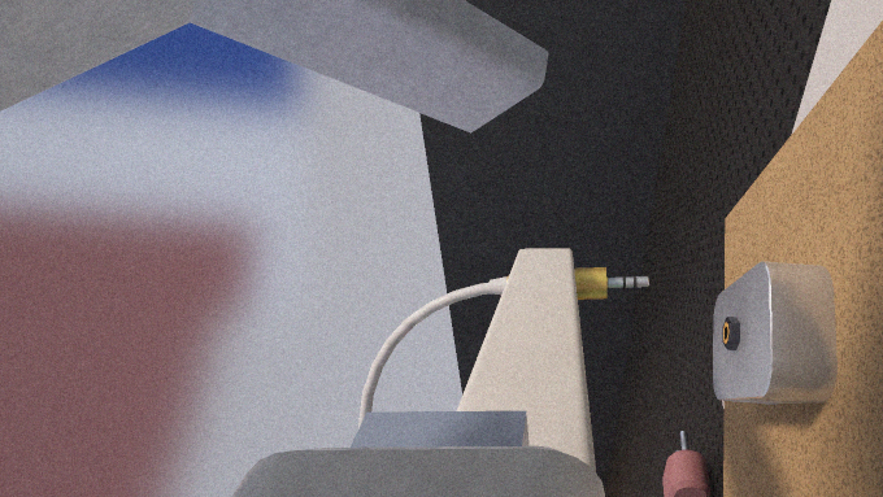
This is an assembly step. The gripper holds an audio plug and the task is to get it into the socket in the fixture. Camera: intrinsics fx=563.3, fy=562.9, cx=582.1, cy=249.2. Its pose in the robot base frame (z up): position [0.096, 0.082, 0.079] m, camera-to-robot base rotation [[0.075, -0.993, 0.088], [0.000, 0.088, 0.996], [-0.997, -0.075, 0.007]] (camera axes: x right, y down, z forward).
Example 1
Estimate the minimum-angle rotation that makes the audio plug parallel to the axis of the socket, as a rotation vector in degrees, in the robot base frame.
[2, 6, 0]

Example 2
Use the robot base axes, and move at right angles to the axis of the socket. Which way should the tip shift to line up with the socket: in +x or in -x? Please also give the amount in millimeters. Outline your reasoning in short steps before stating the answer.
Move down in the image ≈ 14.4 mm, along [-1.00, 0.00, 0.00]
Move away from the camera ≈ -12.4 mm, along [0.00, 1.00, 0.00]
x: 14.4 × -1.0 + -12.4 × 0.0 = -14.4 mm
So: -x, 14.4 mm

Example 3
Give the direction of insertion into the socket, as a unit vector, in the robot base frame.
[0.00, 0.00, -1.00]

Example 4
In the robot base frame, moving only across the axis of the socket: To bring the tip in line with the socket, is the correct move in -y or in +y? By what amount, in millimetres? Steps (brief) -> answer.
Move down in the image ≈ 14.4 mm, along [-1.00, 0.00, 0.00]
Move away from the camera ≈ -12.4 mm, along [0.00, 1.00, 0.00]
y: 14.4 × 0.0 + -12.4 × 1.0 = -12.4 mm
So: -y, 12.4 mm

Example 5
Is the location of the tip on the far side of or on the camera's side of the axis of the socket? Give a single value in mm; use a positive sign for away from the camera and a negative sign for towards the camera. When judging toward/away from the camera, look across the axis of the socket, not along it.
+12.4

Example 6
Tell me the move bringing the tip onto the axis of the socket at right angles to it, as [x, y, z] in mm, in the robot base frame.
[-14.4, -12.4, 0.0]

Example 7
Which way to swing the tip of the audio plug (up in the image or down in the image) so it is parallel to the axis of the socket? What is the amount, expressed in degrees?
down, 6°

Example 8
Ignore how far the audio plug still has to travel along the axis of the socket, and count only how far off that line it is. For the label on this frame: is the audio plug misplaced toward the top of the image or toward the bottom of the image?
Top
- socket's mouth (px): [726, 332]
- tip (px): [649, 281]
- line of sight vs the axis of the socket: 76°
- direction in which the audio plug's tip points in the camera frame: [1.00, -0.04, -0.03]
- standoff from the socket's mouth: 23.0 mm
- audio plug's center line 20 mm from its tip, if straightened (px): [588, 276]
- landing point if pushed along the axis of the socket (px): [718, 286]
